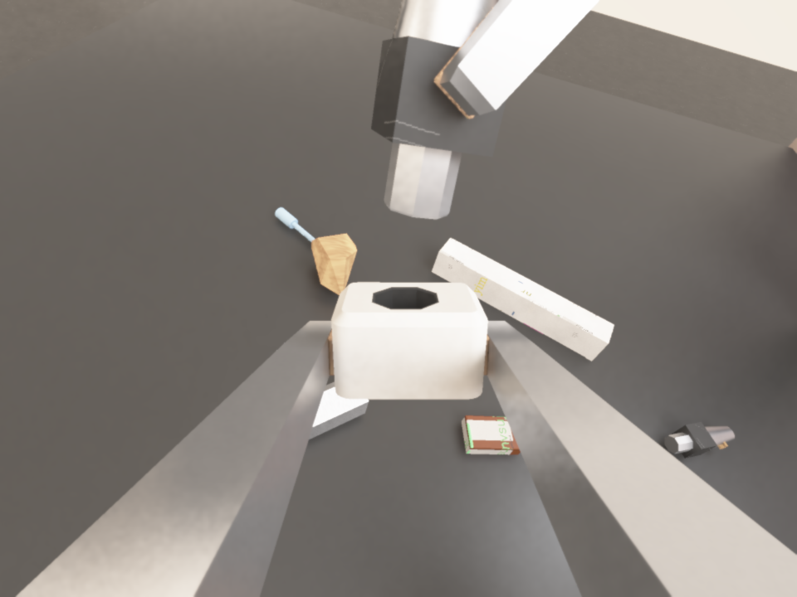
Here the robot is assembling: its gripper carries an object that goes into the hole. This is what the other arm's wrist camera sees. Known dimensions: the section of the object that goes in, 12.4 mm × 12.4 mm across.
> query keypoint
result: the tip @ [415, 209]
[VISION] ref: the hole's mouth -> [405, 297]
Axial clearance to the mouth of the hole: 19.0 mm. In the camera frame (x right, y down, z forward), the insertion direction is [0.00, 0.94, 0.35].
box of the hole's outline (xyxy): [374, 287, 436, 308]
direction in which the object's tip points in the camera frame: [-0.16, 0.89, 0.42]
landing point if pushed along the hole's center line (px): [414, 297]
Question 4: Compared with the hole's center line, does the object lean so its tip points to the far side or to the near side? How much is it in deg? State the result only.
far side, 4°
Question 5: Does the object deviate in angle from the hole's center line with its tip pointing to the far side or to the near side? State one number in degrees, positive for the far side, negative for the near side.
4
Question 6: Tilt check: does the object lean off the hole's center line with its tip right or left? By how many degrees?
left, 9°
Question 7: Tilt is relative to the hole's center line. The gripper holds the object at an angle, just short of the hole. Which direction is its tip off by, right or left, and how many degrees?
Left, 9 degrees
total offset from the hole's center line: 2.0 mm
